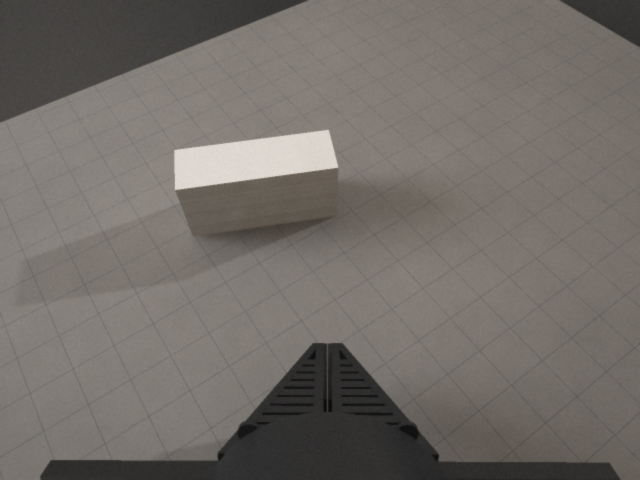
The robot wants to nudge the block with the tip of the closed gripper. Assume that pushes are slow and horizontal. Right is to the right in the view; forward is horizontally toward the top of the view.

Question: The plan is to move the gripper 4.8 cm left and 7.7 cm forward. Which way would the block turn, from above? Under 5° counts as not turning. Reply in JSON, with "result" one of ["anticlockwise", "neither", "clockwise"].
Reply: {"result": "clockwise"}

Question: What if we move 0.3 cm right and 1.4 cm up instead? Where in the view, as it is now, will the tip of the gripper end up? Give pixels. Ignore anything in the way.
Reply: (335, 345)

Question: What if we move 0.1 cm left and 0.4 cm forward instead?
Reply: (323, 349)

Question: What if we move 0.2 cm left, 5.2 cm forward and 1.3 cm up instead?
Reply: (320, 215)
